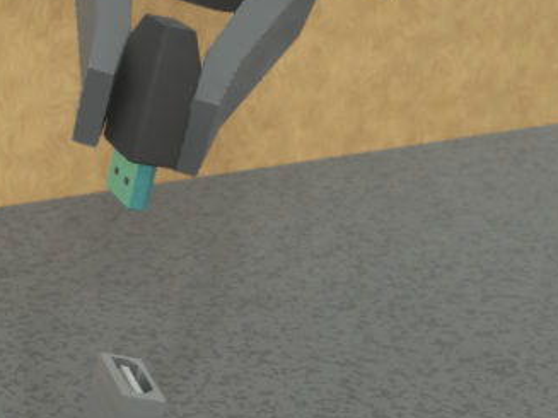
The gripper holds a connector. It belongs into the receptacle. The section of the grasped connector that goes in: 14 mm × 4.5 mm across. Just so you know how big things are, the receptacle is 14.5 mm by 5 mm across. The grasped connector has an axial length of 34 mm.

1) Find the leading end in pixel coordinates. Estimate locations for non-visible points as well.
(127, 199)
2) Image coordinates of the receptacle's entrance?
(133, 375)
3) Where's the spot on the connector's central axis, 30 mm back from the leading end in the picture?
(165, 42)
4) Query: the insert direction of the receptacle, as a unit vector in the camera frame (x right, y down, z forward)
[-0.26, 0.92, 0.29]
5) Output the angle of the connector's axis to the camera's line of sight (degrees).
75°
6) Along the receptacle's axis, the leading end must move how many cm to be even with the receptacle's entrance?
2.6 cm
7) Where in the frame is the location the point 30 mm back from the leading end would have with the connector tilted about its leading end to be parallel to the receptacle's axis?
(172, 43)
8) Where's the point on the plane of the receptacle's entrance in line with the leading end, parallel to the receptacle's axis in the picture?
(90, 326)
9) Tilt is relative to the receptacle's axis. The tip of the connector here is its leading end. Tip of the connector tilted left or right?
Right
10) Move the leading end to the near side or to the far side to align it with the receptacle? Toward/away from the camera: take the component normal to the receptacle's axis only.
near side
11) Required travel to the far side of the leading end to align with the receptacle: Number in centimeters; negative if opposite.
-1.8
